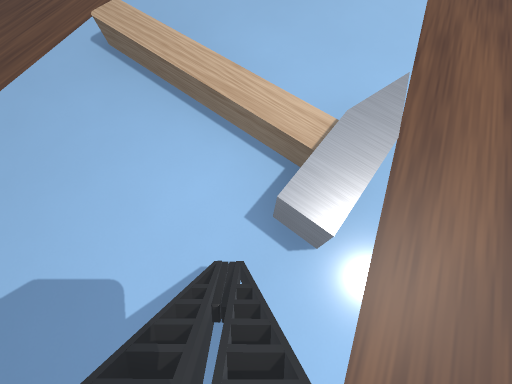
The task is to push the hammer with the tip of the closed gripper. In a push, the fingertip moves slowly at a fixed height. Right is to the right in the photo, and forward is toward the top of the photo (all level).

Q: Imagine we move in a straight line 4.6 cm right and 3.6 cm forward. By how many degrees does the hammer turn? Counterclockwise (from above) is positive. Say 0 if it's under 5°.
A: 19

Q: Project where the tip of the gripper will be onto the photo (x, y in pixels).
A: (339, 183)

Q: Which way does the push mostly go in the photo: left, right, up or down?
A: right

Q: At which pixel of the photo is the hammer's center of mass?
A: (325, 150)
